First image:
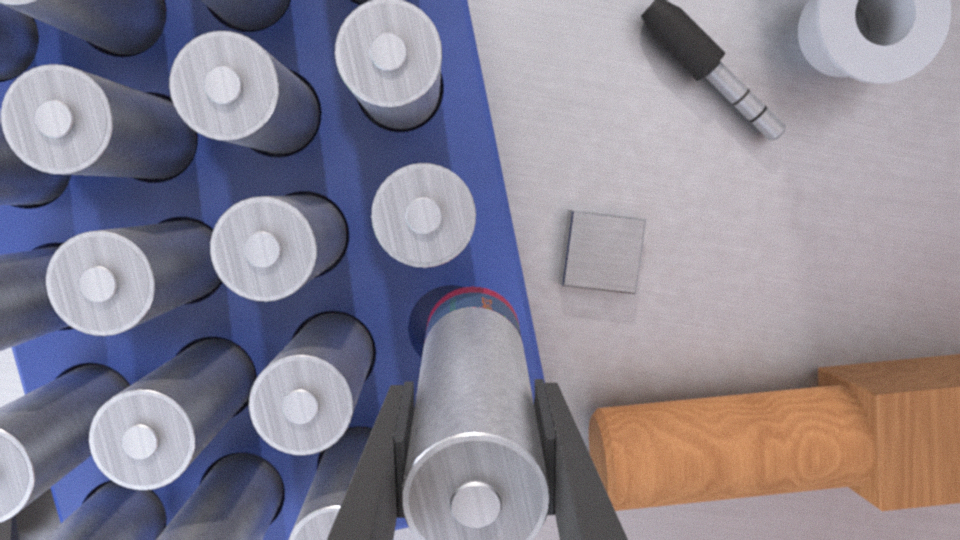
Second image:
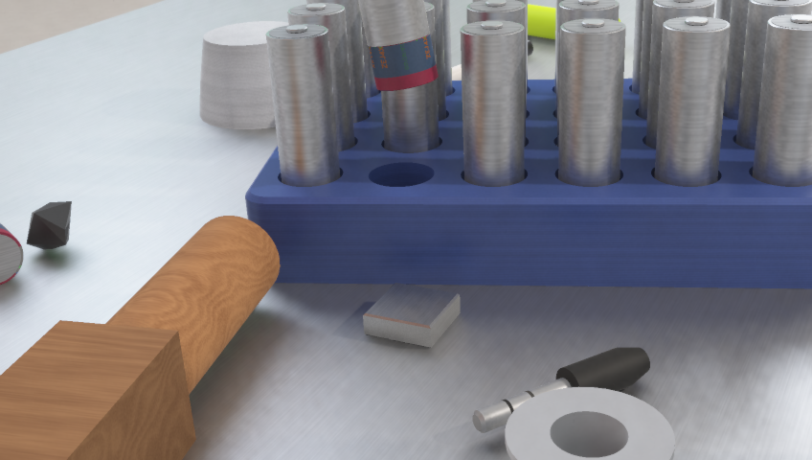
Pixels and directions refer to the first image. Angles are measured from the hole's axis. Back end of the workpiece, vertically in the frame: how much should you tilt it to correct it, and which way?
10°, up
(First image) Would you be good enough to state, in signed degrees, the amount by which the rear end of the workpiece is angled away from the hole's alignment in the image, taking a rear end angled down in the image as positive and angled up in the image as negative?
+10°
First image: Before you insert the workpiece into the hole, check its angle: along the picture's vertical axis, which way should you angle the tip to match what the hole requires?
Down
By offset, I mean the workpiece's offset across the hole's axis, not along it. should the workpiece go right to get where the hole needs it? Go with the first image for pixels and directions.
no
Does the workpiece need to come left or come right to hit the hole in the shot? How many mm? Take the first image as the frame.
Left, 4.1 mm
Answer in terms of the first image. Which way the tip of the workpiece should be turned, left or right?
It should be turned to the left.
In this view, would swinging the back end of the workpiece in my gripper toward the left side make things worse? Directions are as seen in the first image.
Yes
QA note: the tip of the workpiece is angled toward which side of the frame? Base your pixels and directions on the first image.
Right
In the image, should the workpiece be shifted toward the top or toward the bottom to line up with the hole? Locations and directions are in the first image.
Toward the bottom
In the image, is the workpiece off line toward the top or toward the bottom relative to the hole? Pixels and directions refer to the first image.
Toward the top
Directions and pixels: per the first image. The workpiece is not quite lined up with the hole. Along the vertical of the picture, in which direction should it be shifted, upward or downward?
Downward
